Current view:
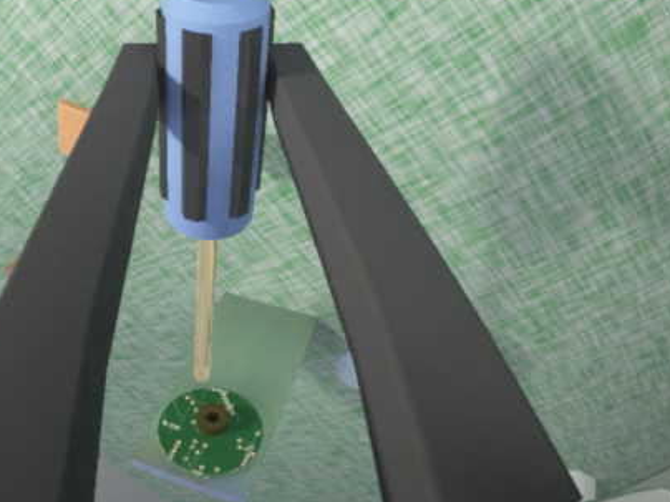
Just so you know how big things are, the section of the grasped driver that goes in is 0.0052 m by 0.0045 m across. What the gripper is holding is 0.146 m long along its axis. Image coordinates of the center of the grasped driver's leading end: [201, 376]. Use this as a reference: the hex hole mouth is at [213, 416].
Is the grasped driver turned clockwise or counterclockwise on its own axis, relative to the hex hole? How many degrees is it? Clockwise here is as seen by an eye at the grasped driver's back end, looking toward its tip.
Can't tell exactly from this view: probably between 1° counterclockwise and 37° counterclockwise. I'd look again from closer, or from another side.
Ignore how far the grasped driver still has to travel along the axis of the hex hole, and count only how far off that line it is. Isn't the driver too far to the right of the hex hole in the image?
No
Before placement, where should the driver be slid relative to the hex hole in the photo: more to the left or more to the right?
It should be slid more to the right.
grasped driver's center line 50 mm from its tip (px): [205, 292]
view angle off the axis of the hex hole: 27°
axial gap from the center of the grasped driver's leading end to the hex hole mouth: 31.1 mm
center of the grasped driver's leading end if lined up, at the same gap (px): [216, 378]
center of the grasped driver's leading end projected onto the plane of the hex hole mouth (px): [200, 414]
